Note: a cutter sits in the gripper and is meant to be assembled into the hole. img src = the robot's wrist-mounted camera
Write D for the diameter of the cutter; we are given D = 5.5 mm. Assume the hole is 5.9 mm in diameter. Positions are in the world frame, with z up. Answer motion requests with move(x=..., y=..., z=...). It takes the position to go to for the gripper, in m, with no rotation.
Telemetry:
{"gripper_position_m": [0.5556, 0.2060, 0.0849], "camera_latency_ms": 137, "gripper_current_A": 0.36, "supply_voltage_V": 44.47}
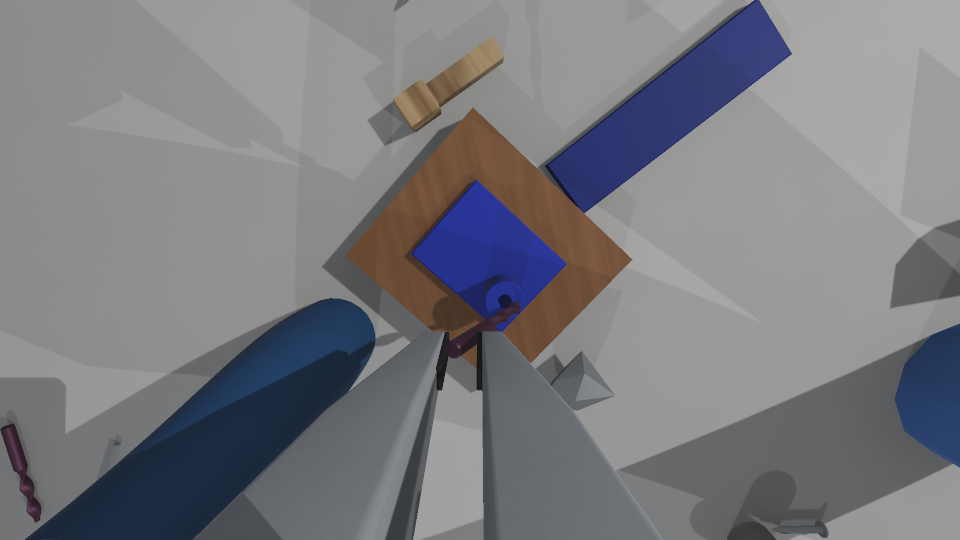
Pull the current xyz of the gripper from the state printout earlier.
[0.5556, 0.2060, 0.0849]

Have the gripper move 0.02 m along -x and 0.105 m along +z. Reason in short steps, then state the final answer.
Now at [0.5556, 0.2060, 0.0849]
Move by [-0.0200, 0.0000, 0.1050]
x: 0.5556 - 0.0200 = 0.5356
y: 0.2060 + 0.0000 = 0.2060
z: 0.0849 + 0.1050 = 0.1899
Answer: move(x=0.5356, y=0.2060, z=0.1899)
